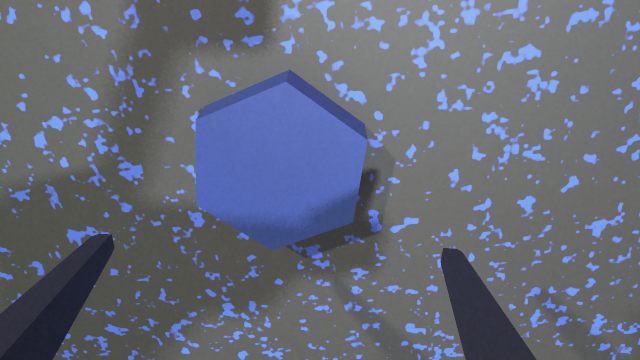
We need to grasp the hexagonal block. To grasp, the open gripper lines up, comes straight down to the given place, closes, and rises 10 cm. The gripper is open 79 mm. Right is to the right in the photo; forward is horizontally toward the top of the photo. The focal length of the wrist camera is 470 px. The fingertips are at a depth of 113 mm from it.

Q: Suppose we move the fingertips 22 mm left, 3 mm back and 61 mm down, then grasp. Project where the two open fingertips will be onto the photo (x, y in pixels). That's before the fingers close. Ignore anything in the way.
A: (122, 147) and (342, 156)

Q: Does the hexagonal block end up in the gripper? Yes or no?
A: No

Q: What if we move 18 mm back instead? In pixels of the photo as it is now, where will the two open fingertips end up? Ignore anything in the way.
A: (127, 296) and (433, 309)
